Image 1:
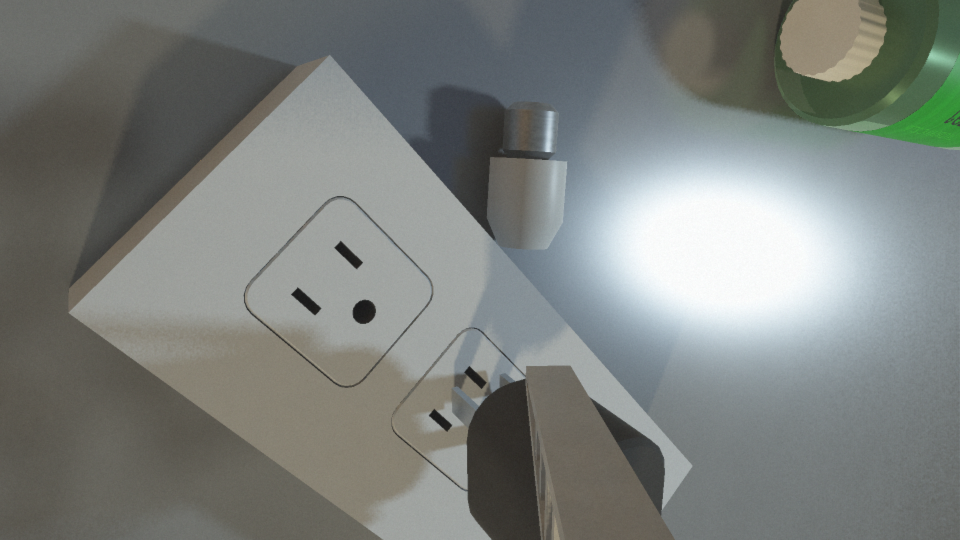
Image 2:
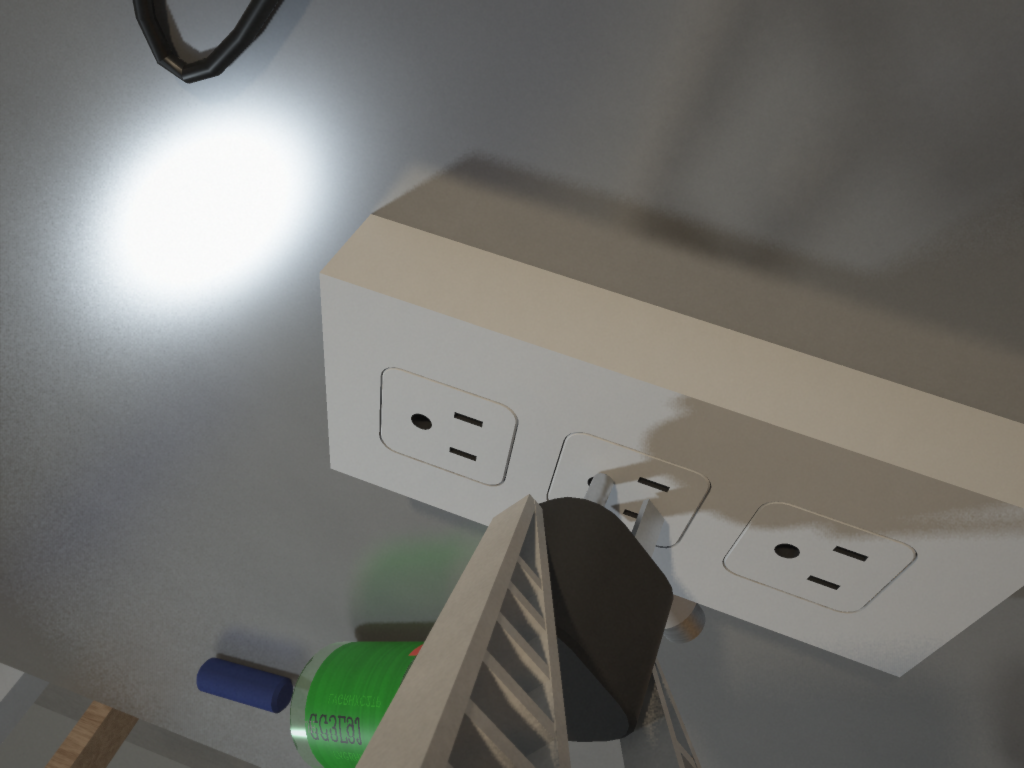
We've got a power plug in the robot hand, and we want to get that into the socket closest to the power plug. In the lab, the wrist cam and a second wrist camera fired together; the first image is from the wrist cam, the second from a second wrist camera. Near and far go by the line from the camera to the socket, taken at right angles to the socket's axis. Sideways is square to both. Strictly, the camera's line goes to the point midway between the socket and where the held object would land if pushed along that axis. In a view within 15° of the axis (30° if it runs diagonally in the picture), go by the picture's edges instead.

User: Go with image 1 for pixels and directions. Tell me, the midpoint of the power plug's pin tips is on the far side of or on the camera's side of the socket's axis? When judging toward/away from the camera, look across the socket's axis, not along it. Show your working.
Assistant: Image 1: tip at (478, 411), socket at (471, 411)
Image 2: tip at (618, 498), socket at (623, 493)
Let g be the gap along the axis, d the offset away from image 1's camera, and s the offset downward in image 1
s ≈ -0.9 mm
In image 1 it looks 1.3 mm out along the axis: 0.57 g + 0.82 d = 1.3
In image 2 it looks 1.5 mm out along the axis: 0.79 g + 0.02 d - 0.62 s = 1.5
Solving: g = 1.2 mm, d = 0.8 mm
So: far side
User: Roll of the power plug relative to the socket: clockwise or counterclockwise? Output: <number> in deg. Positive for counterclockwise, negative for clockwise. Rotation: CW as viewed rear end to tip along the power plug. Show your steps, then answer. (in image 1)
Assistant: Across its tip, its midline runs from (451, 419) to (504, 403)
Matched to the socket, that would run from (457, 434) to (498, 388)
So it's rolled about 39° clockwise
So: -39
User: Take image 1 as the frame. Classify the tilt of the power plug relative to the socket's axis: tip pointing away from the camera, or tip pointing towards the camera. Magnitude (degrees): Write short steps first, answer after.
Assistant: If it were straight, the power plug would be seen about 36° from end-on
It's seen about 41° from end-on
Its rear end leans 41 - 36 = 5° away from the camera, so its tip points towards the camera
So: towards, 5°
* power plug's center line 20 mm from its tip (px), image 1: (524, 453)
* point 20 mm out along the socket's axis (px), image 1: (517, 441)
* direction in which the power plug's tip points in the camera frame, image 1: [-0.50, -0.28, 0.82]
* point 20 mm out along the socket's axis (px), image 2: (603, 567)
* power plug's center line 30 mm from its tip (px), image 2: (575, 602)
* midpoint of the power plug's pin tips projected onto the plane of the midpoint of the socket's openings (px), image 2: (619, 494)
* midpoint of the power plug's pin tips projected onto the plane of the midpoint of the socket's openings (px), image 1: (475, 409)
